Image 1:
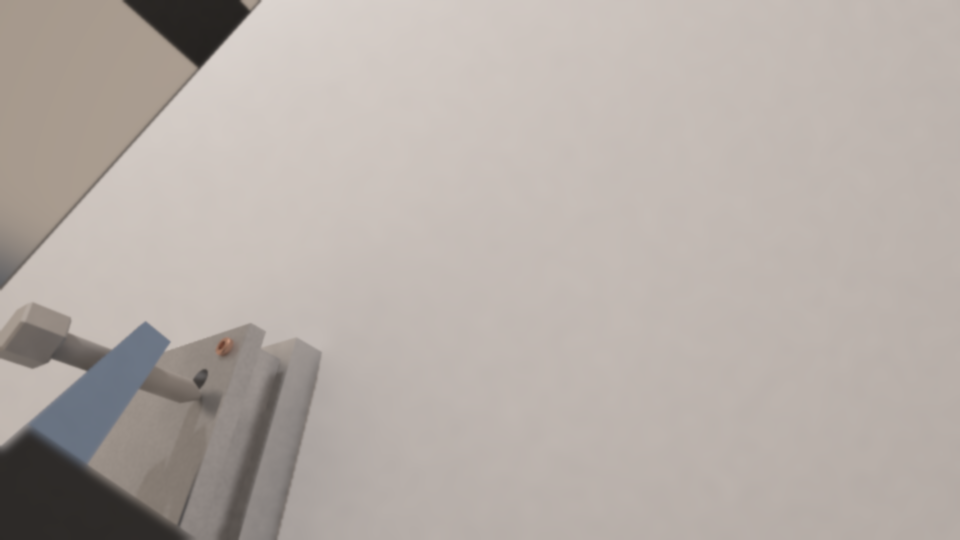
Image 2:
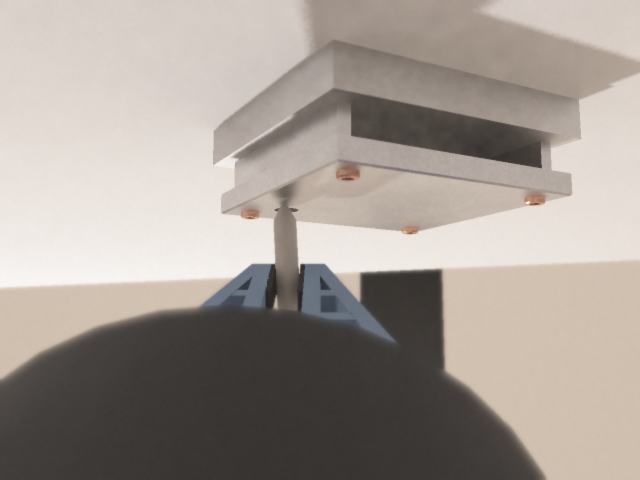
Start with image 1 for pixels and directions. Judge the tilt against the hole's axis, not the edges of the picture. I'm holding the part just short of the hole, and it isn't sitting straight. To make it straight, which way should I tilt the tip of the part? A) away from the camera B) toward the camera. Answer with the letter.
A
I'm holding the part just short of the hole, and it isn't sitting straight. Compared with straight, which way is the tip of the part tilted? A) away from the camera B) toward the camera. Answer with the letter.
B
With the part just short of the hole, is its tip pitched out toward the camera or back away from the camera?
Out toward the camera
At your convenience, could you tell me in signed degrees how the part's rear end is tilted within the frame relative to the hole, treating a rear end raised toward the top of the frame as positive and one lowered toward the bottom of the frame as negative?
-2°
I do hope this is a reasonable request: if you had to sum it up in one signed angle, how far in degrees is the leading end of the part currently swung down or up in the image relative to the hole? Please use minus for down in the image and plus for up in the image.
+2°
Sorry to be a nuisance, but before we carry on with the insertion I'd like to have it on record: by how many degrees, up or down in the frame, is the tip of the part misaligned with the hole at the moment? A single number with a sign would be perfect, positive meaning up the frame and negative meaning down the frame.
+2°
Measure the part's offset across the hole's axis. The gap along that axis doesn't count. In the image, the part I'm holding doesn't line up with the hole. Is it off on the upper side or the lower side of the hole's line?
lower
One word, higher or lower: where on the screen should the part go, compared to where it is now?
higher
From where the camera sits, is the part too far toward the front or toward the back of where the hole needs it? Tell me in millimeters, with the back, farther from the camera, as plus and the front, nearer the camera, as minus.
-4.1 mm
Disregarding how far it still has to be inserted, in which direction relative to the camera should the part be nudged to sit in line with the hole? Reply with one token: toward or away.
away
